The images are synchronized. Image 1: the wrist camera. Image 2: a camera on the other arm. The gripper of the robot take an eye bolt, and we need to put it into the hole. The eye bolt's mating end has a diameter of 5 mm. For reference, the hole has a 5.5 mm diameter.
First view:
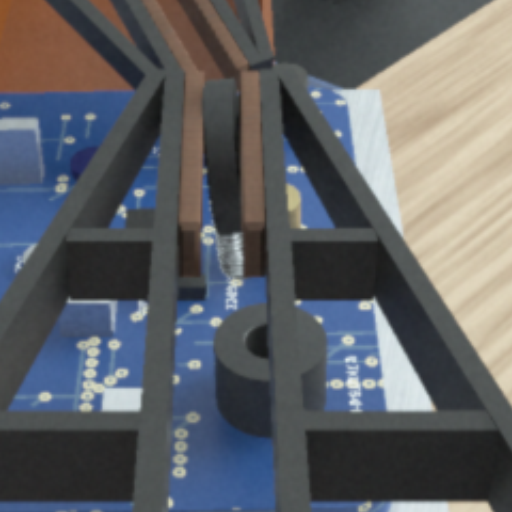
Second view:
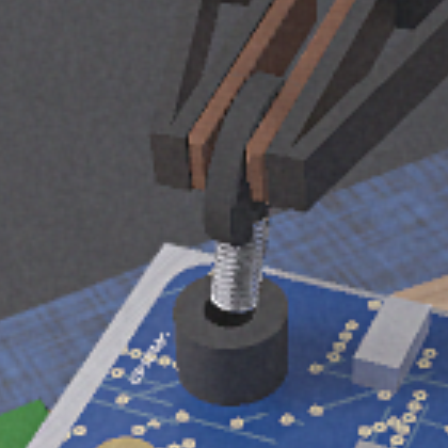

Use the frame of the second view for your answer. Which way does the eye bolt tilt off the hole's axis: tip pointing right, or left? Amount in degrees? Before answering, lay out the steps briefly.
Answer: Tip at (234,298)
20 mm back along its center line: (257,120)
If it were straight, that would be at (229,129)
The difference has a component of 28.2 px right
At about 11.02 px/mm, that's 28.2 / 11.02 = 2.6 mm
Its upper end leans asin(2.6 / 20) = 7° that way, so its tip points left
Final answer: left, 7 deg
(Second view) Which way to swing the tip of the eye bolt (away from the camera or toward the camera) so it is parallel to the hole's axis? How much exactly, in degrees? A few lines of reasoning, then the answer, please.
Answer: Tip at (234,298)
20 mm back along its center line: (257,120)
If it were straight, that would be at (229,129)
The difference has a component of 9.8 px away from the camera
At about 6.63 px/mm, that's 9.8 / 6.63 = 1.5 mm
Its upper end leans asin(1.5 / 20) = 4° that way, so its tip points toward the camera
Final answer: away, 4 deg
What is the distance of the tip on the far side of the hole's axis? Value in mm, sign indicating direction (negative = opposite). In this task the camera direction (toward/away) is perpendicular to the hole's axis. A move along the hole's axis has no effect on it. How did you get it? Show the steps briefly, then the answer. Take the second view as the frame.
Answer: The second view: tip at (234,298), hole at (230,308)
The first view: tip at (242,264), hole at (270,340)
Let g be the gap along the axis, d the offset away from the second view's camera, and s the offset to the right in the second view
s ≈ 0.4 mm
In the second view it looks 1.0 mm out along the axis: 0.75 g + 0.66 d = 1.0
In the first view it looks 8.1 mm out along the axis: 0.74 g - 0.61 d - 0.28 s = 8.1
Solving: g = 6.4 mm, d = -5.7 mm
Final answer: -5.7
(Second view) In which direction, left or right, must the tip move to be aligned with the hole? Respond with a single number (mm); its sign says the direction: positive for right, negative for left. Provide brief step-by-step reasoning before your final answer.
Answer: Tip at (234,298), hole at (230,308)
Gap along the axis ≈ 6.4 mm
Pushed straight in, it lands at (236,345)
Its miss has a component of 4.3 px right
Scale that way ≈ 9.58 px/mm
Offset = 4.3 / 9.58 = 0.4 mm
Final answer: -0.4
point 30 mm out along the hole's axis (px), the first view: (266,105)
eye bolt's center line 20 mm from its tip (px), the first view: (220,124)
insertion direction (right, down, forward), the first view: [0.03, 0.85, 0.53]
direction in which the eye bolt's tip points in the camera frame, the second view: [-0.03, 0.66, 0.75]
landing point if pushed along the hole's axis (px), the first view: (244,309)
